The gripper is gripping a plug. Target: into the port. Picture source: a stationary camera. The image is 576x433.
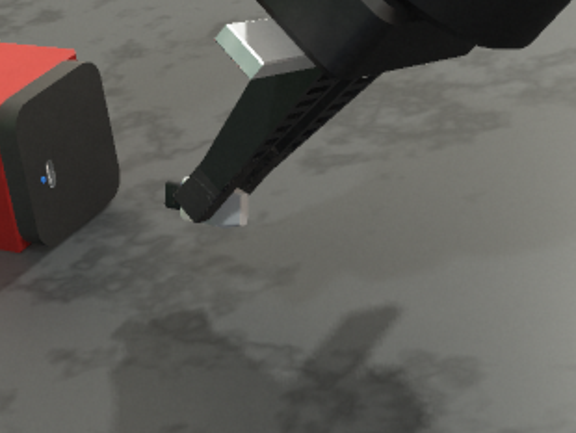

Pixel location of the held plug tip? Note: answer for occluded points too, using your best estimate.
(167, 193)

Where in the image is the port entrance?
(50, 173)

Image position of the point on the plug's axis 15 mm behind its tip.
(207, 202)

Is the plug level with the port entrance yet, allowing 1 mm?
no

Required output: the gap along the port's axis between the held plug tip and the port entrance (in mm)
47.8

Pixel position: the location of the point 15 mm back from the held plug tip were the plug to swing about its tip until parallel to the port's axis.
(209, 200)

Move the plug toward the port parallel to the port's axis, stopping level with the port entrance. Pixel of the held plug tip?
(43, 175)

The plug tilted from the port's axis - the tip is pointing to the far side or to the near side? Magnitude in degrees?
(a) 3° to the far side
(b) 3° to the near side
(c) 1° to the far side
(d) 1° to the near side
a

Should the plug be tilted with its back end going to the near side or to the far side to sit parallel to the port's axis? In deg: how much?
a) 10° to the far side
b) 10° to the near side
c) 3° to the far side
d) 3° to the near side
c

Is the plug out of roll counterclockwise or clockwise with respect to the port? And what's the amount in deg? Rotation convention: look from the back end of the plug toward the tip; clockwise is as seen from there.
18° clockwise

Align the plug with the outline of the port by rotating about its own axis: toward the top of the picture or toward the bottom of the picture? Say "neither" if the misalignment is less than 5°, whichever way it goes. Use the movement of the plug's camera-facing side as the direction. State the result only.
down

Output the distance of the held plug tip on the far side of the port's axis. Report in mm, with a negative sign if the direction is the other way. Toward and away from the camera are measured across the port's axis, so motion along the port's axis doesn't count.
-3.6

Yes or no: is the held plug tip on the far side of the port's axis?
no
